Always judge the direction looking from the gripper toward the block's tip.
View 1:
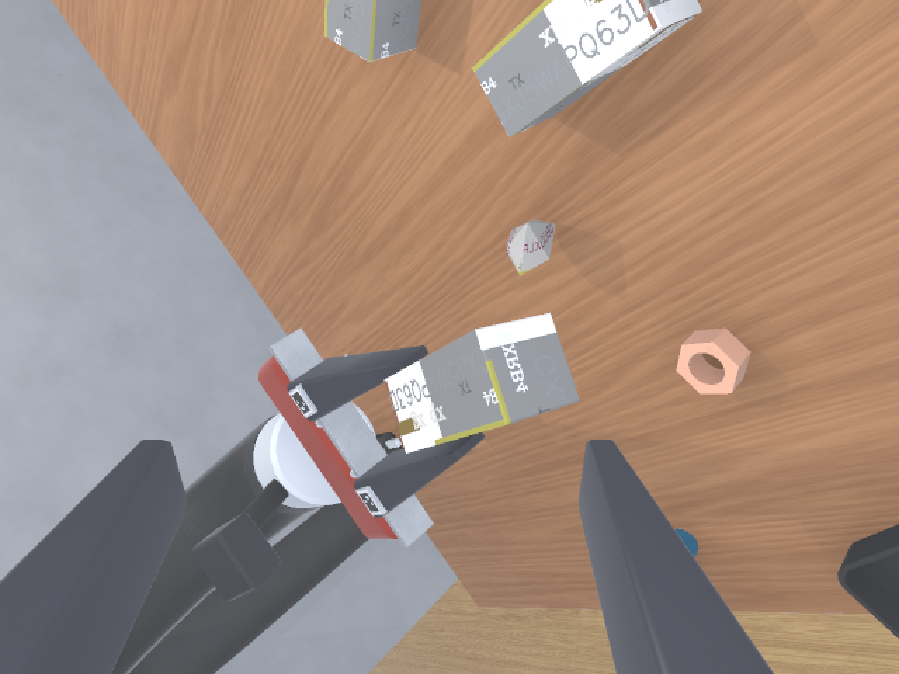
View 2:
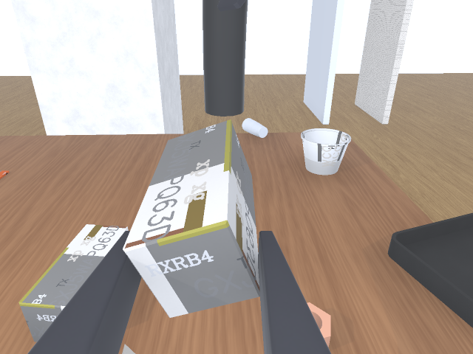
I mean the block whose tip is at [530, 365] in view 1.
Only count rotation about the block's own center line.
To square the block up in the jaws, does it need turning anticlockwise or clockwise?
clockwise
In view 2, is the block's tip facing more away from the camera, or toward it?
away
